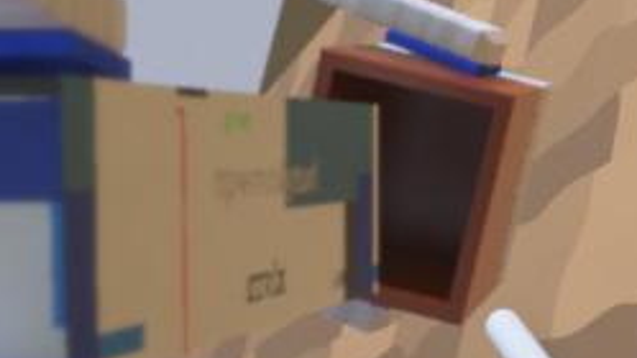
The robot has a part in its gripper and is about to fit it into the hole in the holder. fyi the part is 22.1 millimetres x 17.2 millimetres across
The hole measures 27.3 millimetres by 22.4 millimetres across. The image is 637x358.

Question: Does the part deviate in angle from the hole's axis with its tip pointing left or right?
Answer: Right
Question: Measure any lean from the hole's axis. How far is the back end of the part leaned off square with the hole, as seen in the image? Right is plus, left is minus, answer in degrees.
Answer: -3°
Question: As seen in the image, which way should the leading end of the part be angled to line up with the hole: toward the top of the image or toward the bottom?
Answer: top
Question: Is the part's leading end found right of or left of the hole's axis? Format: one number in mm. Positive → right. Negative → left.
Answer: -4.9
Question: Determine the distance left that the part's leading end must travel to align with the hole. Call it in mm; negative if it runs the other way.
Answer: -4.9
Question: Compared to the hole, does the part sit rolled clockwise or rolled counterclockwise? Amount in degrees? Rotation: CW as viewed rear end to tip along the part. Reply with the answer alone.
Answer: Counterclockwise, 14 degrees
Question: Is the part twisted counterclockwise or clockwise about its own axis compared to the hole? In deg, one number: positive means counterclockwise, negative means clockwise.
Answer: 14
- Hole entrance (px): (390, 188)
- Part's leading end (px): (308, 198)
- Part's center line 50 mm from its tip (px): (149, 213)
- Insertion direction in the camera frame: [0.17, -0.18, 0.97]
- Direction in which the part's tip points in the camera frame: [0.22, -0.11, 0.97]
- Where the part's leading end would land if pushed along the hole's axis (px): (355, 179)
